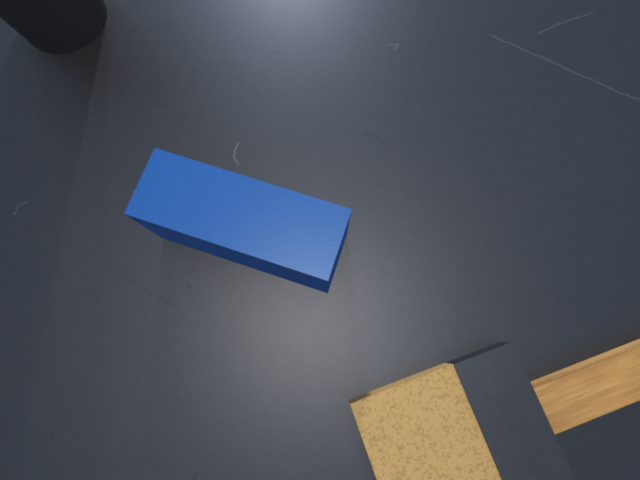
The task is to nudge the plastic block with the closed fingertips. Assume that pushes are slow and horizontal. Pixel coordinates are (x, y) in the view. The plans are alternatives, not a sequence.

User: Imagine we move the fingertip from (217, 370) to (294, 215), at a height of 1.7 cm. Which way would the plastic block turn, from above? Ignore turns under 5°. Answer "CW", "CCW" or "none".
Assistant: CCW

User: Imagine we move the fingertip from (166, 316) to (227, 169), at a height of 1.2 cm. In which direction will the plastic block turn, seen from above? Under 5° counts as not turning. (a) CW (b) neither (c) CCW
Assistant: a

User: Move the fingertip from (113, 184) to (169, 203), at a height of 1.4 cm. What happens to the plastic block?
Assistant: It slides along with almost no turn.

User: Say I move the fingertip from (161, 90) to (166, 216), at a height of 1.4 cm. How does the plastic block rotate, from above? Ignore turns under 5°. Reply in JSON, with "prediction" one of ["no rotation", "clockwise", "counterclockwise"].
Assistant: {"prediction": "counterclockwise"}

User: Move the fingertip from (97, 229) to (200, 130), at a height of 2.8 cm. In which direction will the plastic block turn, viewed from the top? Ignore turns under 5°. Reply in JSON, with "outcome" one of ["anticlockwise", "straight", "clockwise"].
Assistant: {"outcome": "clockwise"}

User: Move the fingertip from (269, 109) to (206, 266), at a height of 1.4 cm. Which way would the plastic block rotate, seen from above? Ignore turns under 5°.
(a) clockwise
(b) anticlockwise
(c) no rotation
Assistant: b

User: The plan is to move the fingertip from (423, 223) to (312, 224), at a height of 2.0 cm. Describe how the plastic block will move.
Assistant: It slides along with almost no turn.

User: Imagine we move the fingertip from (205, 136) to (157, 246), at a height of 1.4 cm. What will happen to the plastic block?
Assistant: It slides, and turns counterclockwise by about 45° (seen from above).

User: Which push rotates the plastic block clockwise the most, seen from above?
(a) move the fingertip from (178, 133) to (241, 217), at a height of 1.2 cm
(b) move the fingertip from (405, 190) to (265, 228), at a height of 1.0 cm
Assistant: (b)

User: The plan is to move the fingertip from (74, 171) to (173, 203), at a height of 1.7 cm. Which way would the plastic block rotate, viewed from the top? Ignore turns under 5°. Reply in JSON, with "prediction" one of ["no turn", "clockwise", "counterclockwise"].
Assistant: {"prediction": "no turn"}

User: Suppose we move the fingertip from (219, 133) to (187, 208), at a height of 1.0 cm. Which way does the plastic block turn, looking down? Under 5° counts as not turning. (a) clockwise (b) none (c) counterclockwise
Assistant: c
